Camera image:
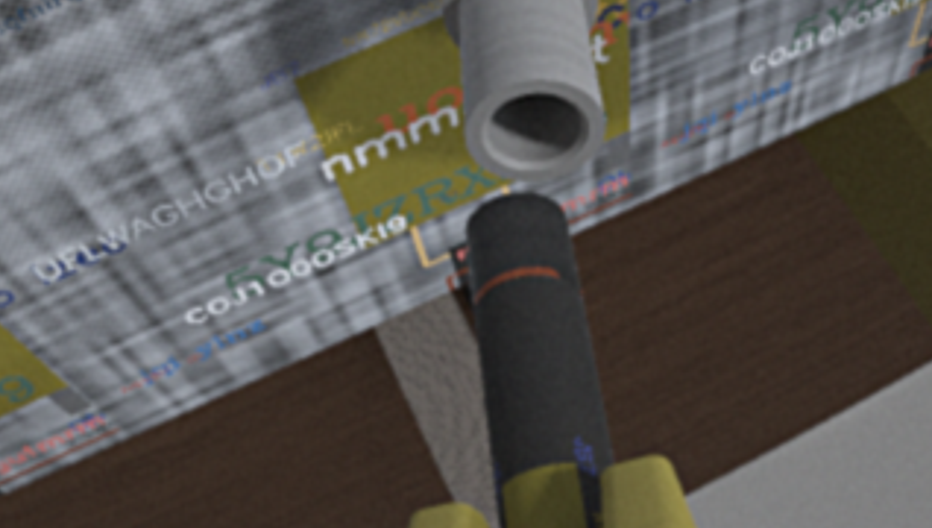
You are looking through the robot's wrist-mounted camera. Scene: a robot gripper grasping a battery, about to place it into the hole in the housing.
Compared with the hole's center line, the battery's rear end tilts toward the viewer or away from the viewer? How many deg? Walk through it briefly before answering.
If it were straight, the battery would be seen about 49° from end-on
It's seen about 48° from end-on
Its rear end leans 49 - 48 = 1° toward the viewer, so its tip points away from the viewer
=> 1° toward
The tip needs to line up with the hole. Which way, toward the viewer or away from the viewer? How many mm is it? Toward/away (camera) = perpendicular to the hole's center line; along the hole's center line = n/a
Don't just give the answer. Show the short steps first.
Tip at (515, 225), hole at (535, 132)
Gap along the axis ≈ 17.4 mm
Pushed straight in, it lands at (504, 109)
Its miss has a component of 26.6 px toward the viewer
Scale that way ≈ 6.38 px/mm
Offset = 26.6 / 6.38 = 4.2 mm
=> 4.2 mm away
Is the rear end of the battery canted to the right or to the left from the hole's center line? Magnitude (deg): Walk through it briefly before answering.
Tip at (515, 225)
30 mm back along its center line: (555, 484)
If it were straight, that would be at (542, 487)
The difference has a component of 13.8 px to the right
At about 11.72 px/mm, that's 13.8 / 11.72 = 1.2 mm
Its rear end leans asin(1.2 / 30) = 2° that way, so its tip points to the left
=> 2° right
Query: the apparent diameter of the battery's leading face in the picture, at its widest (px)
99
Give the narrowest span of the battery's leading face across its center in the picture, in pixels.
66
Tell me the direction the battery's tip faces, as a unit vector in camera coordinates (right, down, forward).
[-0.13, -0.74, 0.66]
